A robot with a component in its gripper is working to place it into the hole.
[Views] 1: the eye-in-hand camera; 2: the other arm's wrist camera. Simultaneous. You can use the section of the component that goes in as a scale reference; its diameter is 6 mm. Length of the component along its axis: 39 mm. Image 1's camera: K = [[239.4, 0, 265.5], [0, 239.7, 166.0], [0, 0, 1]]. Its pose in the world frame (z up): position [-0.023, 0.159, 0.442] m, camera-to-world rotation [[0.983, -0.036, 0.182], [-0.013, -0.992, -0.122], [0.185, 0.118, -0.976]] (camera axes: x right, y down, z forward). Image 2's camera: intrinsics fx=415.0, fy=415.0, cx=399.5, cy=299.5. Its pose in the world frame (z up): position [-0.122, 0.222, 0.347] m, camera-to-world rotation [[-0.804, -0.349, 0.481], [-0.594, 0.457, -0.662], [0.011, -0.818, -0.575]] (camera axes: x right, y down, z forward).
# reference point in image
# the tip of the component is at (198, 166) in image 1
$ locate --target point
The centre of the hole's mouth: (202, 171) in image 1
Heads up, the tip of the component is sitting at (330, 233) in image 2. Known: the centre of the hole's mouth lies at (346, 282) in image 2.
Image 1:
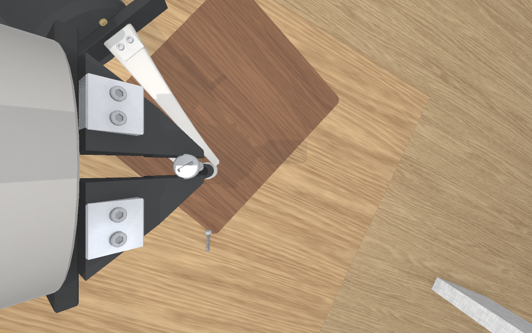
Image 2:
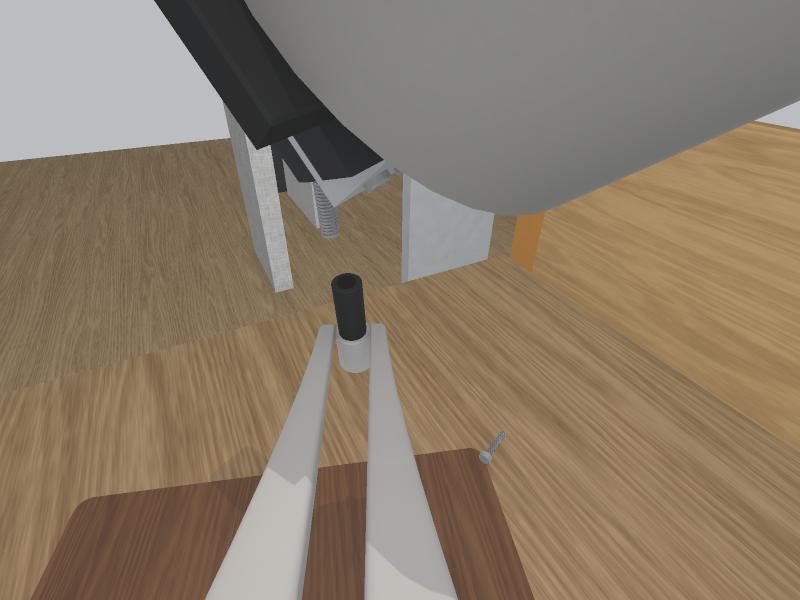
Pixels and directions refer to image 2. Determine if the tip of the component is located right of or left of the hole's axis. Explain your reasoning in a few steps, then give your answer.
Tip at (330, 233), hole at (346, 282)
Gap along the axis ≈ 21.6 mm
Pushed straight in, it lands at (338, 286)
Its miss has a component of 8.6 px left
Scale that way ≈ 2.93 px/mm
Offset = 8.6 / 2.93 = 2.9 mm
So: left

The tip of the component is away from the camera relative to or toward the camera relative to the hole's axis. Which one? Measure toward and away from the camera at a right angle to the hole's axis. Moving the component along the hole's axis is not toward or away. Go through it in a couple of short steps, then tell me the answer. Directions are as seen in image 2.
Tip at (330, 233), hole at (346, 282)
Gap along the axis ≈ 21.6 mm
Pushed straight in, it lands at (338, 286)
Its miss has a component of 3.3 px toward the camera
Scale that way ≈ 1.87 px/mm
Offset = 3.3 / 1.87 = 1.8 mm
So: toward

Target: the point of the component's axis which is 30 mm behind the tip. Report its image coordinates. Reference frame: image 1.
(189, 166)

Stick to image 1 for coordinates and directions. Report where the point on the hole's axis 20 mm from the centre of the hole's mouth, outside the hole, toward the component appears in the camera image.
(198, 171)

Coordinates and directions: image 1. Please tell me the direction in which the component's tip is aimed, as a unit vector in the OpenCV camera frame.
[-0.12, 0.00, 0.99]

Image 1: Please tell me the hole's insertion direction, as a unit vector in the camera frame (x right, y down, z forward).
[-0.12, 0.00, 0.99]

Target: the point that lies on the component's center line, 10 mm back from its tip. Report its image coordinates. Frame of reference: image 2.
(326, 204)

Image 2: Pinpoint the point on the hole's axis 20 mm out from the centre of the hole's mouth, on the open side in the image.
(340, 233)

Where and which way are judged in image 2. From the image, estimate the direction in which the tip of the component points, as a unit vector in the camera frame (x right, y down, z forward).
[0.01, 0.73, 0.68]

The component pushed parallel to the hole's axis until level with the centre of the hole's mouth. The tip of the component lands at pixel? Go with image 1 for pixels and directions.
(203, 166)
